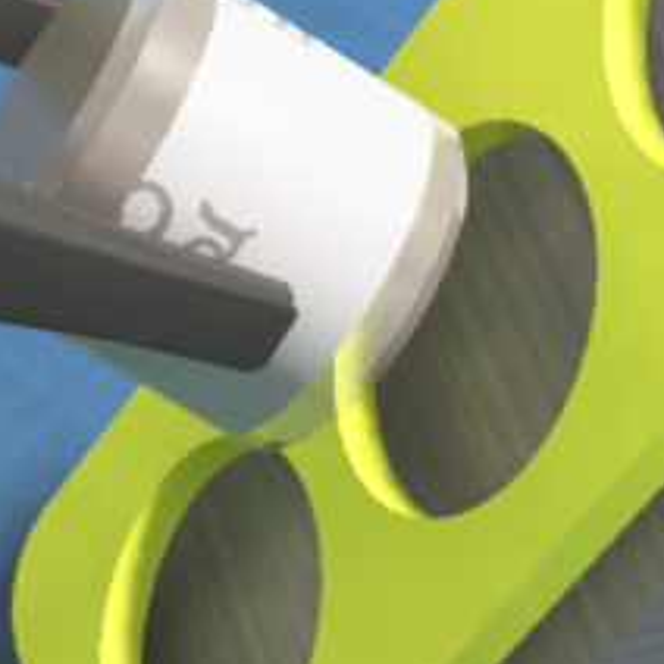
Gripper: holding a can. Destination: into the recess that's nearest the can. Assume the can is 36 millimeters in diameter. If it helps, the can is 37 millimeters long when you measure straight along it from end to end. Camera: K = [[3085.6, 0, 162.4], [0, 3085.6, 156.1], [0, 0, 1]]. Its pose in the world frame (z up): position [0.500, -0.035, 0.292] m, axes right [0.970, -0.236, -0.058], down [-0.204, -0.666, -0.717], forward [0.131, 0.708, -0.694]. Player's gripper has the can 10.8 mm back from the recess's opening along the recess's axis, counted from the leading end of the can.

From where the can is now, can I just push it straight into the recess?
Not yet. Swing the can's back end 14.3 deg down in the image and 14.9 deg toward the camera, pivoting on its leading end. Then slide it straight in.
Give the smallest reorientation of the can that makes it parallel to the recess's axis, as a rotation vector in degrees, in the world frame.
[12, -3, 17]
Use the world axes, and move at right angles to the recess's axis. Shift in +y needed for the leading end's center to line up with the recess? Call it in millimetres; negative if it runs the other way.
-0.4
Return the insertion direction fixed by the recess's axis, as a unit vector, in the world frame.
[0.81, 0.00, -0.58]
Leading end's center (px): (365, 295)
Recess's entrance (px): (459, 317)
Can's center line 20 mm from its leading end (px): (192, 190)
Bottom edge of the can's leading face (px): (282, 441)
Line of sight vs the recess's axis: 53.2 deg
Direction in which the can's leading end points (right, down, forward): [0.82, 0.50, 0.26]
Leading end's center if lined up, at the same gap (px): (371, 291)
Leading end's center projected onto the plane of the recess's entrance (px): (452, 321)
